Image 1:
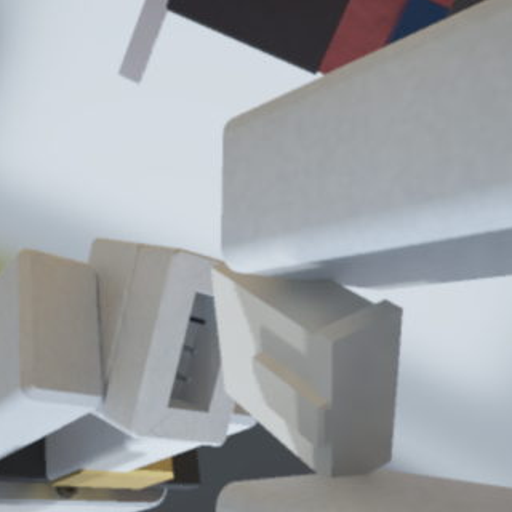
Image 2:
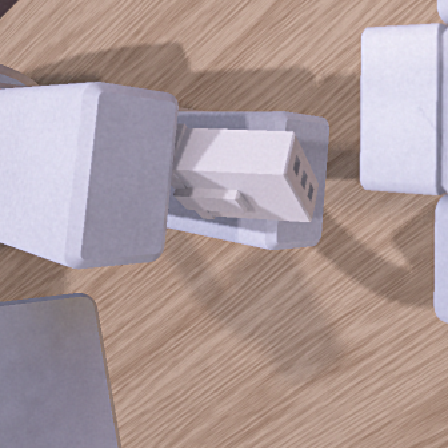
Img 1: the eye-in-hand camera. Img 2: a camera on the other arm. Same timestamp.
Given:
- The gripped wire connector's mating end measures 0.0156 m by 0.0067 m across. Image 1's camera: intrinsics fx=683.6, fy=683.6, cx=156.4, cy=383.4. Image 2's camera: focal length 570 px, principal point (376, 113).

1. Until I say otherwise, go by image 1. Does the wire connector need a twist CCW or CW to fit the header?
It needs a 34° twist CW.
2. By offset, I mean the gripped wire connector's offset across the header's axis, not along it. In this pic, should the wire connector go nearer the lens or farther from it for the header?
Farther
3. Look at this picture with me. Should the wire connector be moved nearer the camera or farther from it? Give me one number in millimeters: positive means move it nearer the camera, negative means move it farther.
-11 mm
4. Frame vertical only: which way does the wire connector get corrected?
Toward the bottom
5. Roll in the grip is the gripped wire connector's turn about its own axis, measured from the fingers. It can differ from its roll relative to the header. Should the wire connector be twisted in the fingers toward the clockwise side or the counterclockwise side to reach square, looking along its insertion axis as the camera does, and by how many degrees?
the clockwise side, 27 degrees
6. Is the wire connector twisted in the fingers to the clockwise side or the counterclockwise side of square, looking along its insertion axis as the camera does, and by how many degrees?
the counterclockwise side, 27 degrees
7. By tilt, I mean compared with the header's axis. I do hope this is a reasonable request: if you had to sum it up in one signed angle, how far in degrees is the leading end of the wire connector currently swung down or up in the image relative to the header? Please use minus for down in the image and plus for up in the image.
+15°
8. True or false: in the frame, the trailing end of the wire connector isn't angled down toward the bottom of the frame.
False
